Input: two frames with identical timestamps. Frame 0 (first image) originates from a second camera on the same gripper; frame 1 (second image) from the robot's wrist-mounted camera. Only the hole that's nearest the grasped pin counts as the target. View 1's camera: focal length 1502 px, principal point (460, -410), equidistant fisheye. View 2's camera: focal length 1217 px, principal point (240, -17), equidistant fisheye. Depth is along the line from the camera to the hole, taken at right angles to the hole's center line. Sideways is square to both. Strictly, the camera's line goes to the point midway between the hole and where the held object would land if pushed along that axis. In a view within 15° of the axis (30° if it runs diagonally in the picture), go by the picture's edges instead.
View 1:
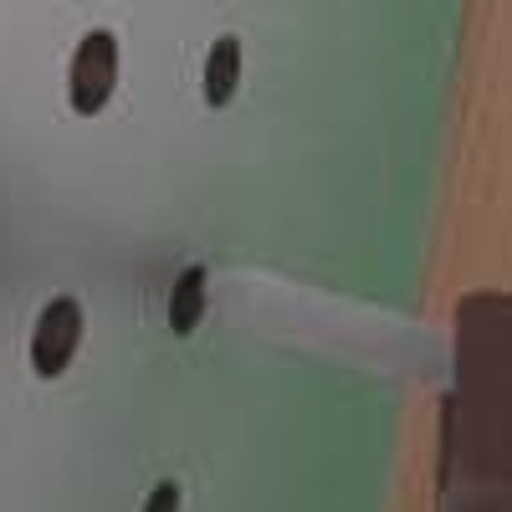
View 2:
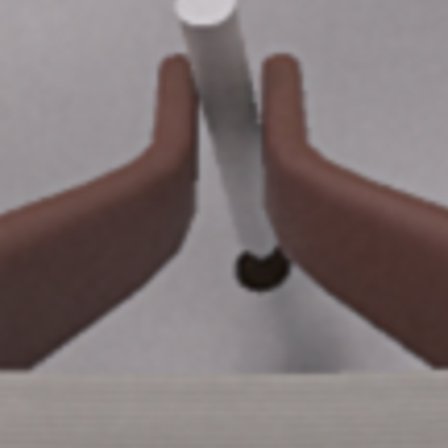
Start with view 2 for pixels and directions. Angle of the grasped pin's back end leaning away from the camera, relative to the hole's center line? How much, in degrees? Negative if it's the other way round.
-2.5

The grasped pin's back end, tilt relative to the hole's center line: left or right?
right

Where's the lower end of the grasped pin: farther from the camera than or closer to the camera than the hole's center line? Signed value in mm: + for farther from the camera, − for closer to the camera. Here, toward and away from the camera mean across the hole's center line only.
3
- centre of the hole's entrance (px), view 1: (189, 300)
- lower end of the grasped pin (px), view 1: (209, 285)
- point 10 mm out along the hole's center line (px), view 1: (285, 326)
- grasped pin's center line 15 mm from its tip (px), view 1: (353, 332)
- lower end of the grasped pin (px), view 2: (261, 246)
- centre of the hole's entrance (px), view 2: (262, 267)
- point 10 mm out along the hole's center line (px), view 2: (248, 225)
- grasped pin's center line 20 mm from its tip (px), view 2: (241, 158)
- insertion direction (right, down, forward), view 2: [0.18, 0.69, 0.70]
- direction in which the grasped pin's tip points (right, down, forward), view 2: [0.13, 0.67, 0.73]
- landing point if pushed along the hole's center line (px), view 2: (262, 249)
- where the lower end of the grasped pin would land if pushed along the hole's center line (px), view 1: (202, 283)

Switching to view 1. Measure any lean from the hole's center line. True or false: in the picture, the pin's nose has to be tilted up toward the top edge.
False

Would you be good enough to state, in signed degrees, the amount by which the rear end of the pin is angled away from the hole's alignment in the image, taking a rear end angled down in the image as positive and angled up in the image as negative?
+3.3°
